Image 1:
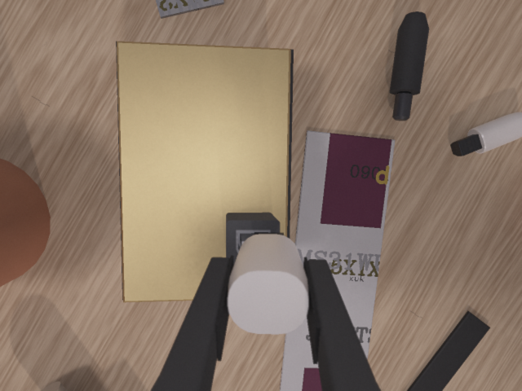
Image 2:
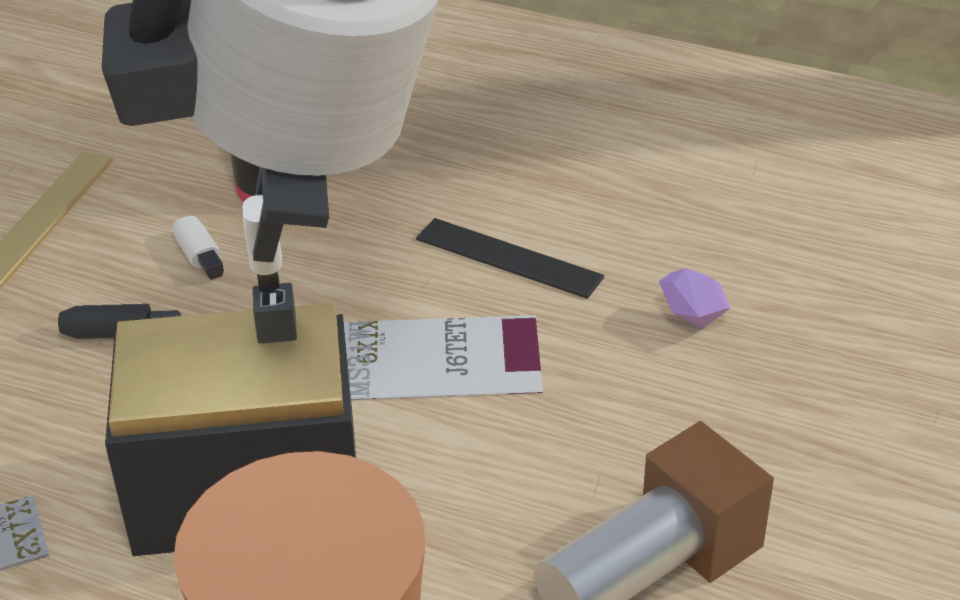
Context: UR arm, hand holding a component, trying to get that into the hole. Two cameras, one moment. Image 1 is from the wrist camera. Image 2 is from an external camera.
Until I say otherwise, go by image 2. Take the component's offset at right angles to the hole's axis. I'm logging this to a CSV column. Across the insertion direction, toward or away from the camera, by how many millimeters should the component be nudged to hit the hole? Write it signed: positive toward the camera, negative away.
4.0
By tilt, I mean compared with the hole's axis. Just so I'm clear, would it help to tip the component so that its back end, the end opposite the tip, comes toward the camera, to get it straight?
No
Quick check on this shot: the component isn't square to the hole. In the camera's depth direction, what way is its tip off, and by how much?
Away from the camera, 7.7°
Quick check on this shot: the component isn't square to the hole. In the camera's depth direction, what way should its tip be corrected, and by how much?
Toward the camera, 7.7°
